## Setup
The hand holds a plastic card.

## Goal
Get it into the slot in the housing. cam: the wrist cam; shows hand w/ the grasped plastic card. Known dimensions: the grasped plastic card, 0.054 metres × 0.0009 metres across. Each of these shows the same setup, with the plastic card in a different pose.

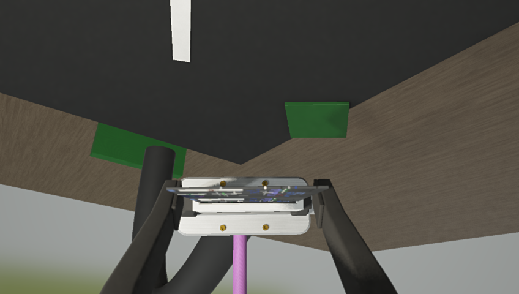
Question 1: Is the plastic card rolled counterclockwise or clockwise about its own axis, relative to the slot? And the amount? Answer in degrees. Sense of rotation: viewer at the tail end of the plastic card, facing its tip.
0°
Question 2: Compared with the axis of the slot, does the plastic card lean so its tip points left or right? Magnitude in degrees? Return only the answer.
0°
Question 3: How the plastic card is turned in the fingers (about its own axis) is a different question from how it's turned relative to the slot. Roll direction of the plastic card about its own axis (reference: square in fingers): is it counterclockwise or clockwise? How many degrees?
0°
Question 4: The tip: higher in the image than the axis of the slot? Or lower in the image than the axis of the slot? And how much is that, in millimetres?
0.0 mm
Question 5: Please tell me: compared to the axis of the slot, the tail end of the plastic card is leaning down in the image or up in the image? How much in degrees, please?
0°
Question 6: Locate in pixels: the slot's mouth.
[248, 201]
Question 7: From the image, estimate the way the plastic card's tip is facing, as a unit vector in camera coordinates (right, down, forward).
[-0.03, 0.18, 0.98]

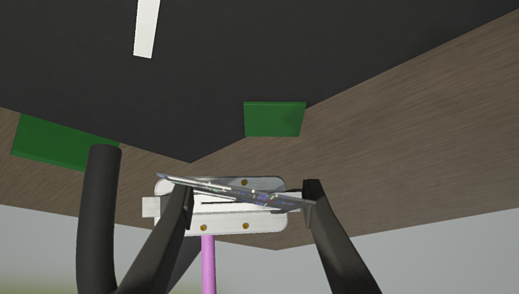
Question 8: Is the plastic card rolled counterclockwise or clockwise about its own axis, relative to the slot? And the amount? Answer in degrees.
clockwise, 13°
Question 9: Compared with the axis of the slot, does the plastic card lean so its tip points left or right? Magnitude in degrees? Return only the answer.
right, 10°
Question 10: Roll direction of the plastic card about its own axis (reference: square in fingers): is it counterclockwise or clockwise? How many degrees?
clockwise, 11°
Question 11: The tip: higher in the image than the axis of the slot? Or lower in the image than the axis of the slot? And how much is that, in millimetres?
lower, 0.4 mm
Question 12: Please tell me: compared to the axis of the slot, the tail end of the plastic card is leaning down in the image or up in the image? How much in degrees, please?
0°
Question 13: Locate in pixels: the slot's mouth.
[249, 201]
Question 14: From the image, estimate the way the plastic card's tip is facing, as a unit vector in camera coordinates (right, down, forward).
[-0.03, 0.18, 0.98]

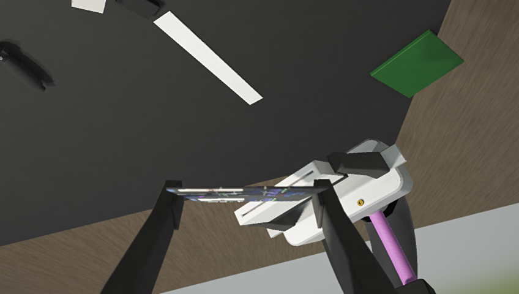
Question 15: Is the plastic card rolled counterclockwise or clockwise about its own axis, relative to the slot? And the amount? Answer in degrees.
clockwise, 27°
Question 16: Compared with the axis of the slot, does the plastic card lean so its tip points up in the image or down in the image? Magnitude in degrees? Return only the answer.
down, 3°
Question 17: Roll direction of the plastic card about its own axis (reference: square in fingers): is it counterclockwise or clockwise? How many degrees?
0°
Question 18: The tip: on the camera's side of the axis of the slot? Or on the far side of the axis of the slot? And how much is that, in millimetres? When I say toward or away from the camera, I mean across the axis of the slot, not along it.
far side, 2.6 mm
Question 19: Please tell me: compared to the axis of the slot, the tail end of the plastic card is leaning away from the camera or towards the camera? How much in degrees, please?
towards, 33°
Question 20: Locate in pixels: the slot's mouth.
[275, 194]
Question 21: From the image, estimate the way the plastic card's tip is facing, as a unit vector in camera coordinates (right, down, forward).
[-0.03, 0.18, 0.98]

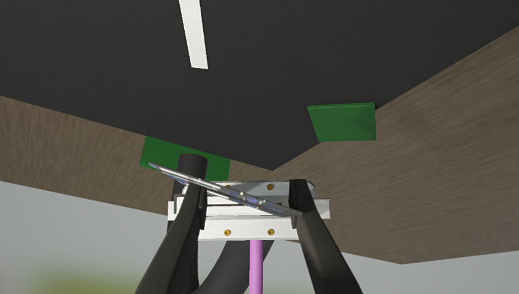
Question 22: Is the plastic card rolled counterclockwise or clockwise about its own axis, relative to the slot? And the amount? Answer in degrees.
clockwise, 19°
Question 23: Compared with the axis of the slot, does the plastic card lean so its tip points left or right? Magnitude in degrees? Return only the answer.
left, 7°
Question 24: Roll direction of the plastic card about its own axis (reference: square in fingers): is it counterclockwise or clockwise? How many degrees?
clockwise, 19°
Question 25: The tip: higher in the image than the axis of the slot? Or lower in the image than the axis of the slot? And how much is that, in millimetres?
higher, 1.6 mm
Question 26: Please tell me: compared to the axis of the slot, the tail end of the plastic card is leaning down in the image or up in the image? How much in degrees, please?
down, 1°
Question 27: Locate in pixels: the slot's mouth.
[232, 204]
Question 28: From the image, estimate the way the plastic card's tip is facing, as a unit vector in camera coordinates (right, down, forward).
[-0.03, 0.18, 0.98]
